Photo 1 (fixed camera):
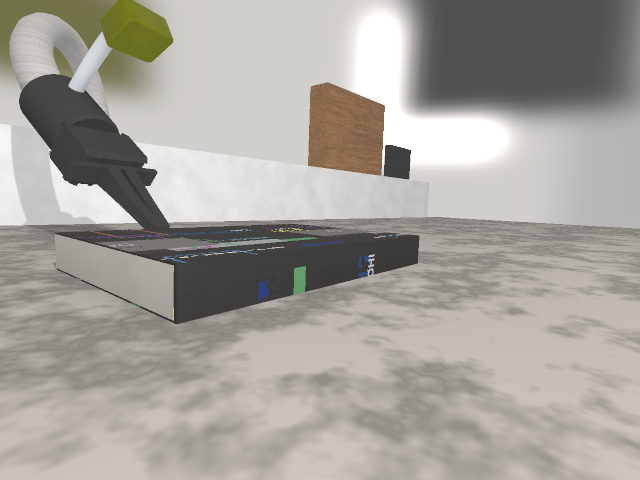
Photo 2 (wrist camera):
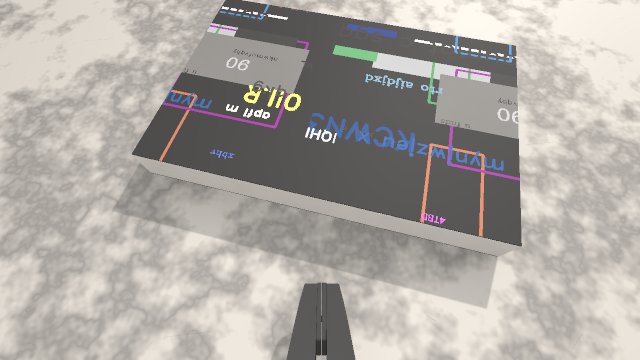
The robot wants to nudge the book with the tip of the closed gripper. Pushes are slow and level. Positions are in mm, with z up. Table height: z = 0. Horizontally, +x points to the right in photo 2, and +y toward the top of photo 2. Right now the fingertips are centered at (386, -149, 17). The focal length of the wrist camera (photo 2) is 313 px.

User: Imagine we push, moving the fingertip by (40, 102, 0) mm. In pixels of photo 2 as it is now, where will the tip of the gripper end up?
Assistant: (384, 121)

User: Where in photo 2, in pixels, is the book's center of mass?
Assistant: (341, 106)

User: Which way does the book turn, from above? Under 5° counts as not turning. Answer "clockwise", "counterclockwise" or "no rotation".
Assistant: counterclockwise

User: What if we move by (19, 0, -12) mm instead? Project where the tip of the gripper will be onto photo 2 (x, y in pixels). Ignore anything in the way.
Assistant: (358, 292)
